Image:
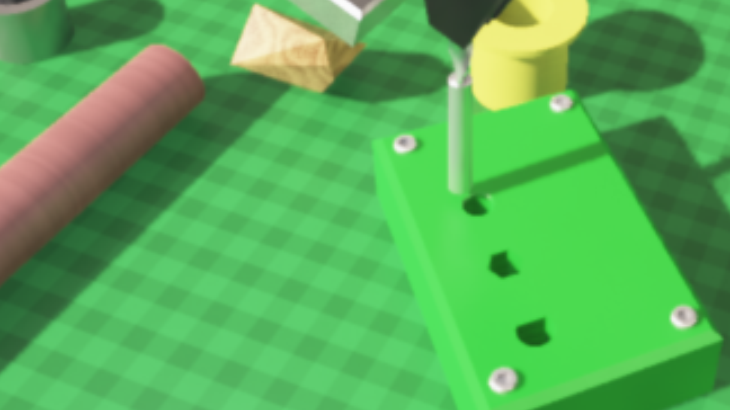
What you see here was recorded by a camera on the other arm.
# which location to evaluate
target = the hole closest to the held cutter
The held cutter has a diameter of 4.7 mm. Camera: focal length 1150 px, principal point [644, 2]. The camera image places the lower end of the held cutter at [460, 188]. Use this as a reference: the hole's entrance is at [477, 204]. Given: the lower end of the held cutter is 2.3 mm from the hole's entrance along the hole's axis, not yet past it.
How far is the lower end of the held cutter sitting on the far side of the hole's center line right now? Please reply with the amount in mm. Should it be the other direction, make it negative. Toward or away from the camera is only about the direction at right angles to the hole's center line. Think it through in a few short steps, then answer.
Leading end at [460, 188], hole at [477, 204]
Gap along the axis ≈ 2.3 mm
Pushed straight in, it lands at [460, 195]
Its miss has a component of 9.2 px to the far side
Scale that way ≈ 3.82 px/mm
Offset = 9.2 / 3.82 = 2.4 mm
Answer: 2.4
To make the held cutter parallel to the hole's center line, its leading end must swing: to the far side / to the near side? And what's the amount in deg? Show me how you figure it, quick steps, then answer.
If it were straight, the held cutter would be seen about 42° from end-on
It's seen about 48° from end-on
Its tail end leans 48 - 42 = 6° to the far side, so its leading end points to the near side
Answer: Far side, 6 degrees
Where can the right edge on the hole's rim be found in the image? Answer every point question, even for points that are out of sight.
[492, 203]
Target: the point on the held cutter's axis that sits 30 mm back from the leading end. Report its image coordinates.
[460, 65]
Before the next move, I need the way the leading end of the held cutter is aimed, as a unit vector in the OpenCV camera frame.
[-0.09, 0.84, 0.54]
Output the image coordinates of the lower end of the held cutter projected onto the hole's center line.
[477, 196]
